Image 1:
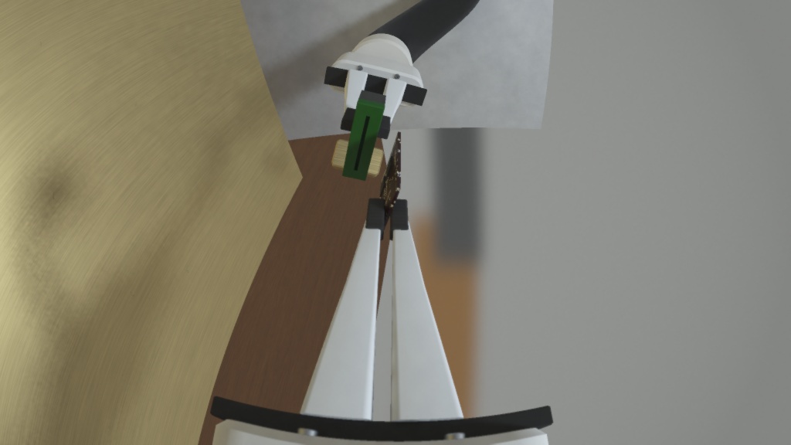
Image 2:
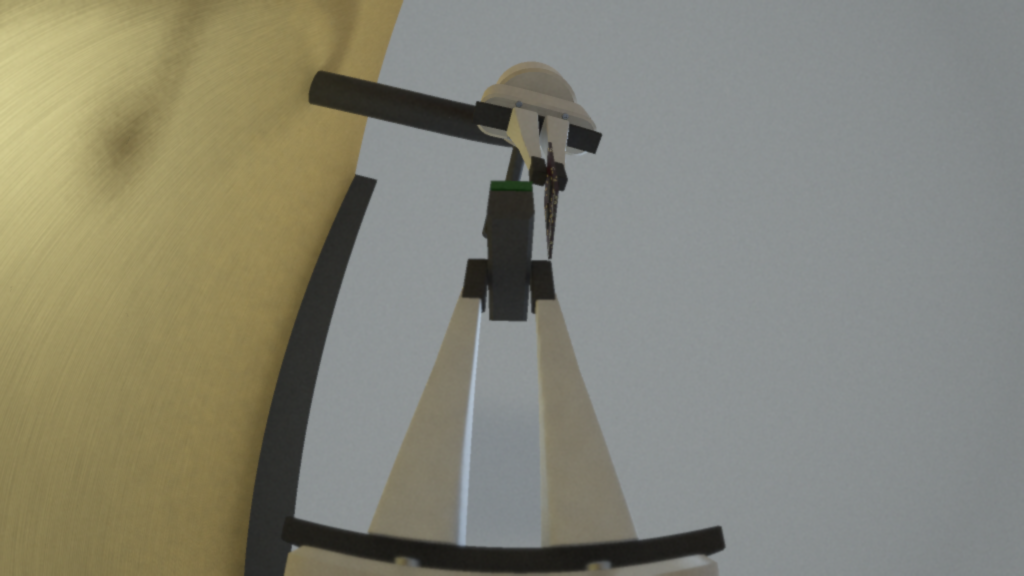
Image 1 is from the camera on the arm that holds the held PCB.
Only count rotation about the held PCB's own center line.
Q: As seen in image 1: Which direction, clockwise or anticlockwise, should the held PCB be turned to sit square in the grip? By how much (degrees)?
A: anticlockwise, 13°

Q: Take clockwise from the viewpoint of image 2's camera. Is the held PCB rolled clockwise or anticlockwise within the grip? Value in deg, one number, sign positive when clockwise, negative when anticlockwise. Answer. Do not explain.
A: -13

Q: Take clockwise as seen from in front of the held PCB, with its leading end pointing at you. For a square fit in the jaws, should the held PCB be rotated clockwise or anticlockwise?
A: clockwise

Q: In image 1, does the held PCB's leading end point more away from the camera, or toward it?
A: away

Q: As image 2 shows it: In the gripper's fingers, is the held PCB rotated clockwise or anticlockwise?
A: anticlockwise
